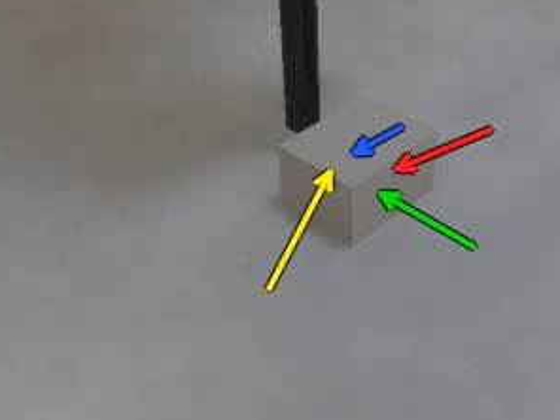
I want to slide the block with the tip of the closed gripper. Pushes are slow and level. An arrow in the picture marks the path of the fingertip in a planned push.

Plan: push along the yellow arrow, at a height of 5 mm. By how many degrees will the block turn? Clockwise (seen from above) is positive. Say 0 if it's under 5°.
29
